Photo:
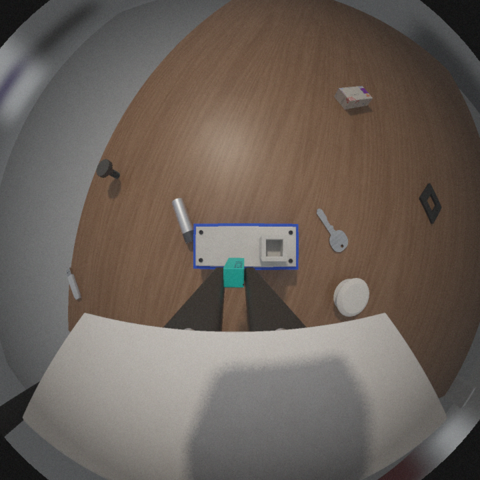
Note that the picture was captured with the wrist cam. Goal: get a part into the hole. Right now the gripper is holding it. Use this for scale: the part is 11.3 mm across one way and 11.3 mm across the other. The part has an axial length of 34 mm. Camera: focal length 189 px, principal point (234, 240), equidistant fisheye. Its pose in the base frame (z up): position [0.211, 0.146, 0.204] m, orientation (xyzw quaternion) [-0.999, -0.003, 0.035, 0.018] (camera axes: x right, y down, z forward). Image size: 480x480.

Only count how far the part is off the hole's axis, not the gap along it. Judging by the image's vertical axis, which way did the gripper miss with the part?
Down
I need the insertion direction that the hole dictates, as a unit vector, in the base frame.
[0.00, 0.00, -1.00]
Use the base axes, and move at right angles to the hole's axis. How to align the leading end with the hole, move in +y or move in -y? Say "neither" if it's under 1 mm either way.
+y
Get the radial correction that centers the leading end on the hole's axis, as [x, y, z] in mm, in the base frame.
[28.1, 12.5, 0.0]
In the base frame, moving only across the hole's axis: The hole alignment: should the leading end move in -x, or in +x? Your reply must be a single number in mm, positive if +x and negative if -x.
28.1
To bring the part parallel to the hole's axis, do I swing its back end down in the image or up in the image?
up
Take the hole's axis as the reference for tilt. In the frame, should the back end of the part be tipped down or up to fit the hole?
up
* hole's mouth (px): (274, 248)
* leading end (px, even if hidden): (236, 265)
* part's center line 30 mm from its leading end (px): (234, 276)
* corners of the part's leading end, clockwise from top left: (229, 258), (243, 258), (243, 272), (229, 272)
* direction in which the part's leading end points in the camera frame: [0.06, -0.08, 1.00]
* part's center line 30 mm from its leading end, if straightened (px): (233, 270)
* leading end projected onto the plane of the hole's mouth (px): (237, 264)
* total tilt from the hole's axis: 7 deg
